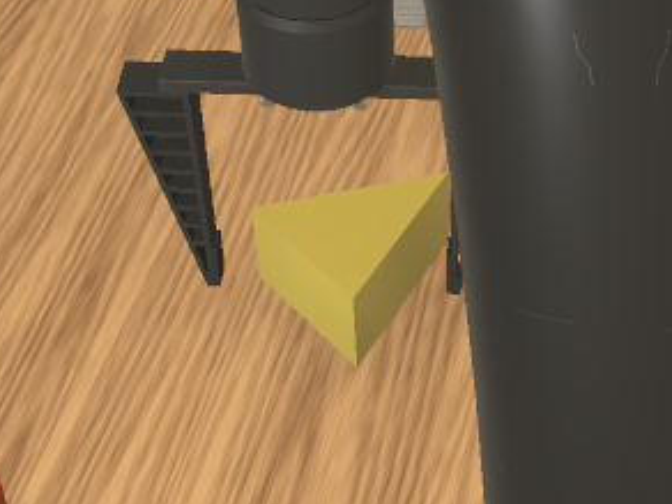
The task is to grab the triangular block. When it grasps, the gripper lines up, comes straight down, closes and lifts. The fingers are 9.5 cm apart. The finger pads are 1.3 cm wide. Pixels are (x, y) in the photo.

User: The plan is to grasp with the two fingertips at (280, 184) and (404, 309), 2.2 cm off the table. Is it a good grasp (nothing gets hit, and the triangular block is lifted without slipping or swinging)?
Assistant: Yes.
